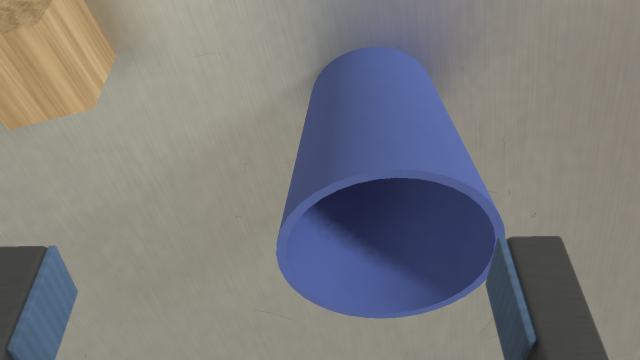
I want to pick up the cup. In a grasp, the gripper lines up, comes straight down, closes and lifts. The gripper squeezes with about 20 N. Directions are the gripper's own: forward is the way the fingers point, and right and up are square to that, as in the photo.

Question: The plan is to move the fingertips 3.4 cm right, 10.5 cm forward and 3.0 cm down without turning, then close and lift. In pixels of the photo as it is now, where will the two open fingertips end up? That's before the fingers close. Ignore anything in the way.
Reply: (266, 93) and (508, 87)

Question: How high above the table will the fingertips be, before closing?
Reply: 4.7 cm

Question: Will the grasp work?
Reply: No.

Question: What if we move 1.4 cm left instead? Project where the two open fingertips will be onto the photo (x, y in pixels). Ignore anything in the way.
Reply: (0, 270) and (422, 262)

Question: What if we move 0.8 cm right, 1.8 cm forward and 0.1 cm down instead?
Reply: (125, 207) and (507, 200)

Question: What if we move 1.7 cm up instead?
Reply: (41, 212) and (506, 203)
